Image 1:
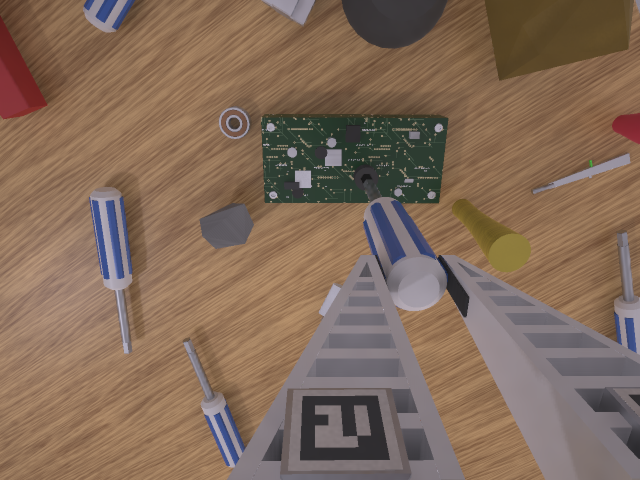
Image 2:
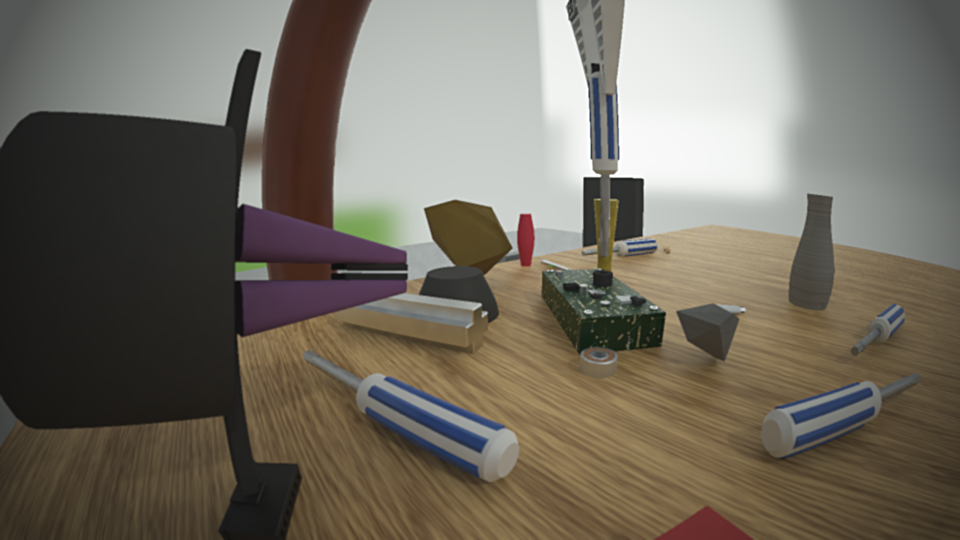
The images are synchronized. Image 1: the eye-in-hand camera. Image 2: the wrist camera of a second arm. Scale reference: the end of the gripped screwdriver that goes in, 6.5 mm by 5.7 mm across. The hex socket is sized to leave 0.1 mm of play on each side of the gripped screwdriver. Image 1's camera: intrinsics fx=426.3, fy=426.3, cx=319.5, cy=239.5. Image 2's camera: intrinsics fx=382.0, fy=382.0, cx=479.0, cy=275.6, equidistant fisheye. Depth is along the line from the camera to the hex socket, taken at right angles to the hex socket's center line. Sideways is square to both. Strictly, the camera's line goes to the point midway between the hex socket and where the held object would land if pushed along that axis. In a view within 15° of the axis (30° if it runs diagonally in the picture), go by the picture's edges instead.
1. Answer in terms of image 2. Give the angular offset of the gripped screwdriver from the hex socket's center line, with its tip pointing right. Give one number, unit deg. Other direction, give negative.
0
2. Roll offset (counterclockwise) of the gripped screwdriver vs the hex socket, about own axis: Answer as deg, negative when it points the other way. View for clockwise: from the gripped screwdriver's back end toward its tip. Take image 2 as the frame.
0
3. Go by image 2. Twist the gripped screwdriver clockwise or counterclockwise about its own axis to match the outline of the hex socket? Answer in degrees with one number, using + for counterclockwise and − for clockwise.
0
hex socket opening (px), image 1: (366, 179)
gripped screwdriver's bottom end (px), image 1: (368, 184)
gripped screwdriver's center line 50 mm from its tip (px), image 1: (381, 211)
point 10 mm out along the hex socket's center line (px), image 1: (368, 183)
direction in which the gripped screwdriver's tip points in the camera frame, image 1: [-0.01, -0.37, 0.93]
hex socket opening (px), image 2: (603, 272)
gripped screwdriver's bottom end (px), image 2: (603, 256)
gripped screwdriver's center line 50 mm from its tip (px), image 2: (605, 182)
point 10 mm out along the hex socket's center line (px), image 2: (603, 258)
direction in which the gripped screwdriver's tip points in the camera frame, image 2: [0.03, 0.97, 0.24]
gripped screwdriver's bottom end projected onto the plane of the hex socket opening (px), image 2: (603, 272)
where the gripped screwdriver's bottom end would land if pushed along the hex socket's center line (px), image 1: (366, 179)
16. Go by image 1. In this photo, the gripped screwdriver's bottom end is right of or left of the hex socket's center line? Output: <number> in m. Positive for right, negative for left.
0.000
